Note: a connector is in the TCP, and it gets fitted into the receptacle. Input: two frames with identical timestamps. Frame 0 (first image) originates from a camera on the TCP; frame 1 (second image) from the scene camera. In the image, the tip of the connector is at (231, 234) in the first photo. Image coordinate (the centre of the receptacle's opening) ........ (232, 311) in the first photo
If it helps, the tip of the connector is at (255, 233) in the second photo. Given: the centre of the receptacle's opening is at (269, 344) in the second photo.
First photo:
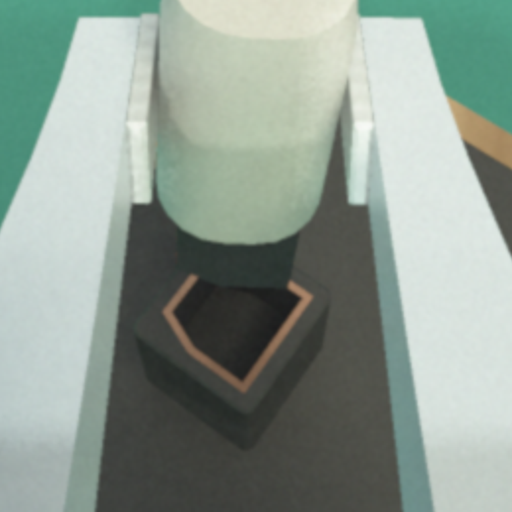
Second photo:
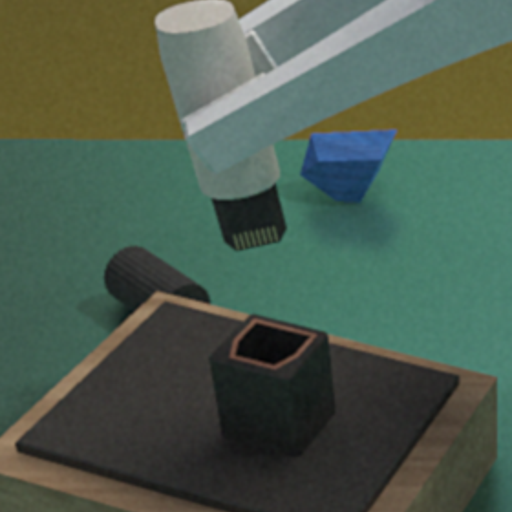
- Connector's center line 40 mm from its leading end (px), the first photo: (257, 23)
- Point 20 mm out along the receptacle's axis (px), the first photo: (231, 259)
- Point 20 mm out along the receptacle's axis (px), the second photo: (259, 269)
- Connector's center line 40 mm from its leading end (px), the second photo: (204, 52)
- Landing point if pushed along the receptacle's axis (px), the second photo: (270, 344)
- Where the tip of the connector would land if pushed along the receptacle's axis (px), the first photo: (234, 312)
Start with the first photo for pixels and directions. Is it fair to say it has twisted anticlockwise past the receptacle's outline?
Yes
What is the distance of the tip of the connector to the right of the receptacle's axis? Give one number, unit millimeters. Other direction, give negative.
0
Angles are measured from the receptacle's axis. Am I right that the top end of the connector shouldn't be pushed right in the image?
Yes
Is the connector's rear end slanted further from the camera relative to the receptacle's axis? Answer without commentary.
Yes
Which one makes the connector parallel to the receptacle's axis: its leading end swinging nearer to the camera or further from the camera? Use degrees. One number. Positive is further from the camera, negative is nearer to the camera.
7.1
